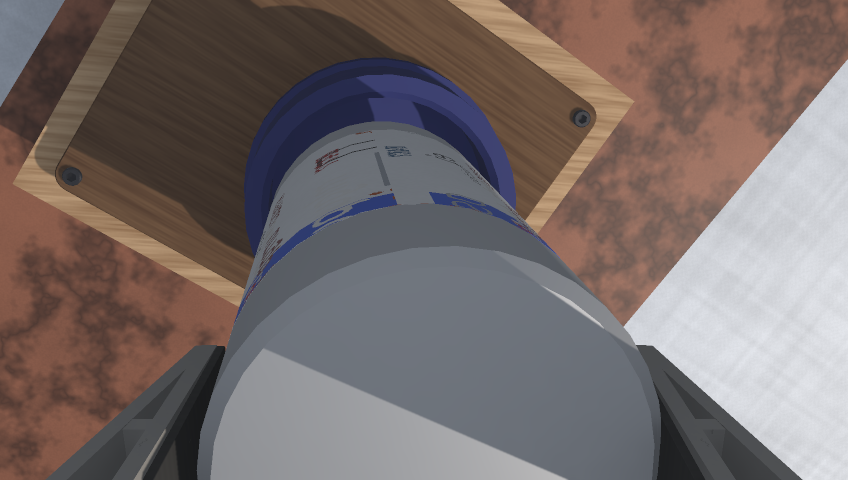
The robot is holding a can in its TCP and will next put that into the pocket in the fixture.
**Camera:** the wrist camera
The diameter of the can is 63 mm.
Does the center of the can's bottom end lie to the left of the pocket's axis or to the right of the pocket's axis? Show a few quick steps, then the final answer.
Leading end at (381, 230), pocket at (383, 212)
Gap along the axis ≈ 9.1 mm
Pushed straight in, it lands at (378, 221)
Its miss has a component of 6.4 px left
Scale that way ≈ 3.38 px/mm
Offset = 6.4 / 3.38 = 1.9 mm
=> left

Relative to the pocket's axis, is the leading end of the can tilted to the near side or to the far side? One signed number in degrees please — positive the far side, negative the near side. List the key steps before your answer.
If it were straight, the can would be seen about 18° from end-on
It's seen about 15° from end-on
Its tail end leans 18 - 15 = 3° to the near side, so its leading end points to the far side
=> 3

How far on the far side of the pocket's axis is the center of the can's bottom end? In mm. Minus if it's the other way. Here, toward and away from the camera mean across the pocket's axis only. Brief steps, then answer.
Leading end at (381, 230), pocket at (383, 212)
Gap along the axis ≈ 9.1 mm
Pushed straight in, it lands at (378, 221)
Its miss has a component of 7.9 px to the far side
Scale that way ≈ 3.23 px/mm
Offset = 7.9 / 3.23 = 2.4 mm
=> 2.4

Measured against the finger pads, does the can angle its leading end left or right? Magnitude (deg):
left, 6°

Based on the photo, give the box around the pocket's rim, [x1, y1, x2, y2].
[269, 99, 494, 315]

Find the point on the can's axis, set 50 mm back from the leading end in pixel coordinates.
(394, 288)

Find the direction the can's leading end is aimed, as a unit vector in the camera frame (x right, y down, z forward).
[-0.11, -0.27, 0.96]
